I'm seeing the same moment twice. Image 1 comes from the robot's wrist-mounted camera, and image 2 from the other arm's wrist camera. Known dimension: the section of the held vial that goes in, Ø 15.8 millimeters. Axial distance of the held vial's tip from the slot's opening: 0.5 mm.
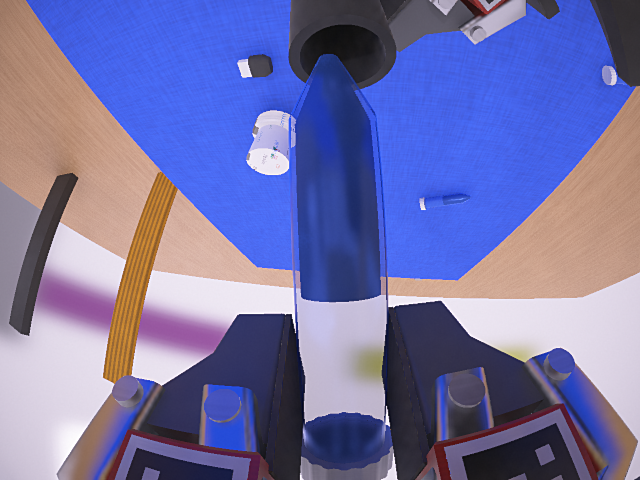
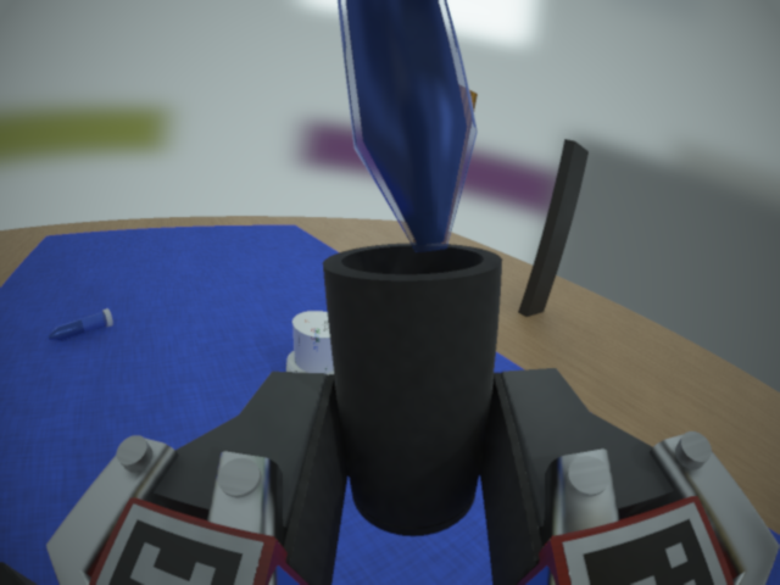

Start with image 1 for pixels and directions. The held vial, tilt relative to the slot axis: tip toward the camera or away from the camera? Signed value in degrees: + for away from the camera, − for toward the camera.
-11

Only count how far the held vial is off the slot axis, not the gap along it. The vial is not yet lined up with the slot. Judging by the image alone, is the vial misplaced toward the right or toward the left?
Toward the left

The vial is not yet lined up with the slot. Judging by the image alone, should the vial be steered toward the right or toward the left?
Toward the right
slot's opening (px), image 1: (343,57)
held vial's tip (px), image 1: (328,59)
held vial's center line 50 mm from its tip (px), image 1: (341,324)
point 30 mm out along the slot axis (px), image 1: (359,193)
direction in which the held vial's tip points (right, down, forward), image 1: [-0.04, -1.00, 0.03]
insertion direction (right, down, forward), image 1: [-0.04, -0.98, 0.22]
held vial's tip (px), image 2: (431,250)
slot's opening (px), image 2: (412,257)
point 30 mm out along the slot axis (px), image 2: (403,20)
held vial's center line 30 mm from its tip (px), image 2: (399,40)
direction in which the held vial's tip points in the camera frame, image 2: [0.13, 0.98, 0.13]
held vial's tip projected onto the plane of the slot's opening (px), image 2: (431,254)
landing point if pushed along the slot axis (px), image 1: (328,58)

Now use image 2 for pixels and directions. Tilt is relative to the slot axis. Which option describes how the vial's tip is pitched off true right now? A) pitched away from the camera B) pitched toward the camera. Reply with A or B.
B

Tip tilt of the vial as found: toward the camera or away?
As found, the tip is tilted 9° toward the camera.
